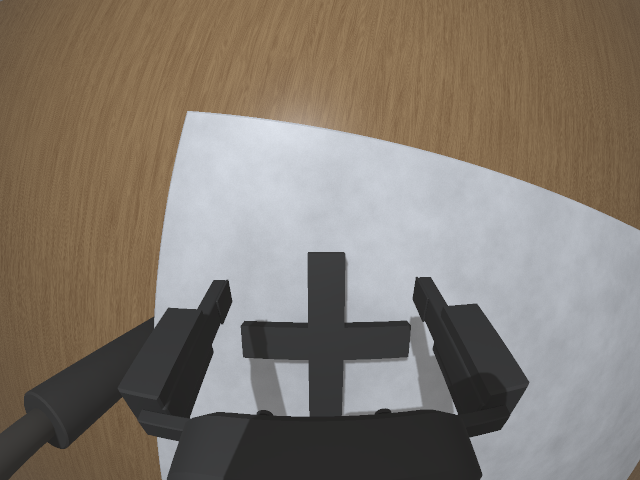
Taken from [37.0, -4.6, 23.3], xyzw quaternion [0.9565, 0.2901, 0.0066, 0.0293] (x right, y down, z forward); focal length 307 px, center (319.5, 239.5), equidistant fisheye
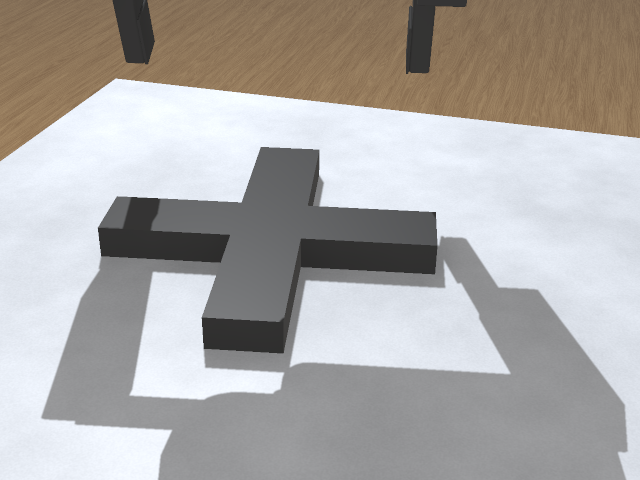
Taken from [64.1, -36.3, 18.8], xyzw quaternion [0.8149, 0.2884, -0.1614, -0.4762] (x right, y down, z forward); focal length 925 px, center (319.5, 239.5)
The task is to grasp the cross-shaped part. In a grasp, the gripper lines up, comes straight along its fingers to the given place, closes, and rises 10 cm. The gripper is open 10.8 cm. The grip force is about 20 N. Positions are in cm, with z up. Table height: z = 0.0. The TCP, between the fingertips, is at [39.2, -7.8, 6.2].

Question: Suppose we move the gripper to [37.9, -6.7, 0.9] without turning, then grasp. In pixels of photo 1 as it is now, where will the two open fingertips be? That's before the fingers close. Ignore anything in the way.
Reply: [244, 253] and [388, 251]

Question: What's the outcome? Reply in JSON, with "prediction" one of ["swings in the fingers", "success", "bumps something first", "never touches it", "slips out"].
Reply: {"prediction": "success"}
